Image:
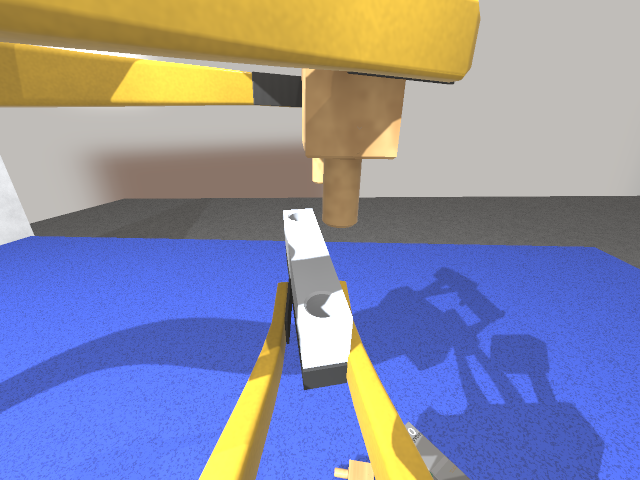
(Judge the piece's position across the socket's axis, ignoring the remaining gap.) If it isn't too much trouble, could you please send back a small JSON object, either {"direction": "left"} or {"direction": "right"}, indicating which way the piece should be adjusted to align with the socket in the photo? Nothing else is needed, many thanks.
{"direction": "left"}
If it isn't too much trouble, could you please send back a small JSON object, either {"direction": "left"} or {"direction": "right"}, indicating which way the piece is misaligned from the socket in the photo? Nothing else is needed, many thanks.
{"direction": "right"}
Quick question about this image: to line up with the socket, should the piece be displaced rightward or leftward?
It should be displaced leftward.
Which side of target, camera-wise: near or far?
Far.
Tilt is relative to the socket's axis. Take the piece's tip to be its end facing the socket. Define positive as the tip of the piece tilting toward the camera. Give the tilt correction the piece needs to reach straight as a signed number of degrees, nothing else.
-9.3
